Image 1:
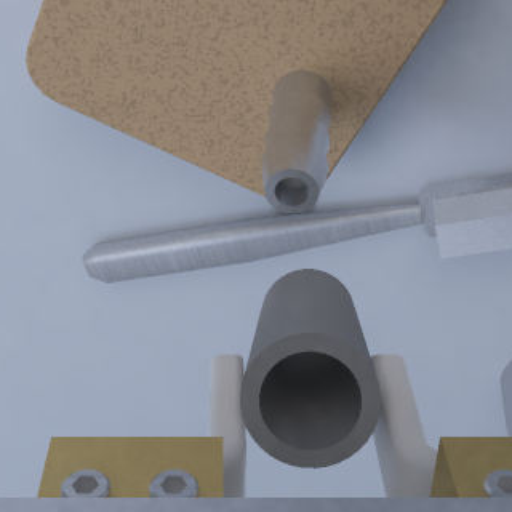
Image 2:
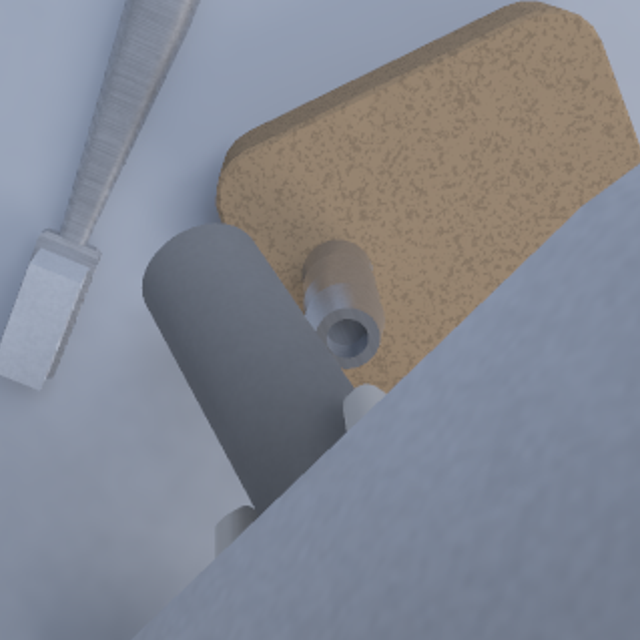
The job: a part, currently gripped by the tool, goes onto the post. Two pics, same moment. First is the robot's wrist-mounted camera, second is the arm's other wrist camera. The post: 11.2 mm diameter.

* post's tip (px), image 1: (292, 191)
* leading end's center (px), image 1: (307, 314)
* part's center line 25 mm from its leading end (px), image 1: (308, 347)
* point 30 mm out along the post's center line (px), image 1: (278, 321)
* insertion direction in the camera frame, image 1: [0.12, -0.66, 0.74]
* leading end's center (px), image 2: (200, 274)
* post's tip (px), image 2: (347, 338)
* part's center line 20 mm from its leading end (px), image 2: (261, 375)
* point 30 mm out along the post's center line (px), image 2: (362, 433)
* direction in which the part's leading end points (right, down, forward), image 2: [-0.36, -0.64, 0.68]
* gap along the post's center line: 5 mm
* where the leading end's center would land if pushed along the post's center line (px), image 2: (203, 262)
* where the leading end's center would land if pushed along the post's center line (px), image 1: (309, 294)
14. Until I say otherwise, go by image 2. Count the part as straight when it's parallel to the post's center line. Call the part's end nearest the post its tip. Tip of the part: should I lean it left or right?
Right.
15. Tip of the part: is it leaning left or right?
Left.
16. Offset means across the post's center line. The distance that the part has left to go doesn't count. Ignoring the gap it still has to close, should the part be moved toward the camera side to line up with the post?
No
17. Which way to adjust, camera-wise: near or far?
Far.
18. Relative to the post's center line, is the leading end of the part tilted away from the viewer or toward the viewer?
toward
